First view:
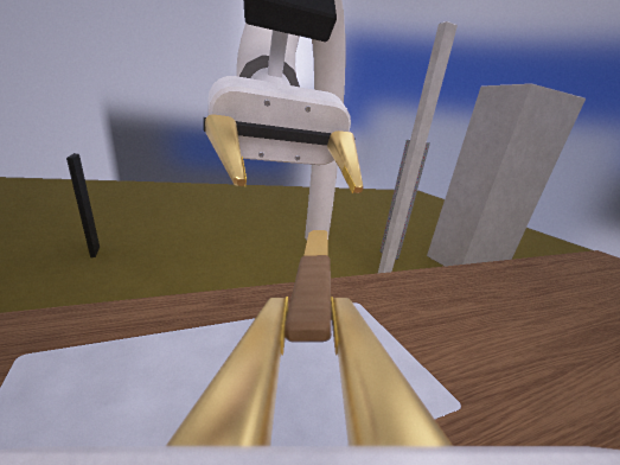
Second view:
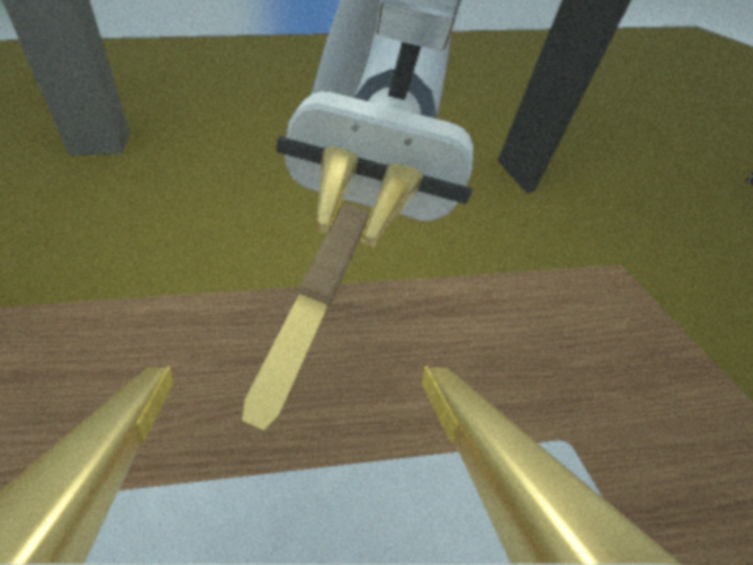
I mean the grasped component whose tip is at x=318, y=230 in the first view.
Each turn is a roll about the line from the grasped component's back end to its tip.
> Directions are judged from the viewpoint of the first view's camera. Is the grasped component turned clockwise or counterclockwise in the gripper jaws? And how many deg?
3.0 deg counterclockwise

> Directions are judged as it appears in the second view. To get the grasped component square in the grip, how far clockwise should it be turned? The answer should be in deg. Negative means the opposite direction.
-3.0

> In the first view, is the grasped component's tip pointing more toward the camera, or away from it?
Away
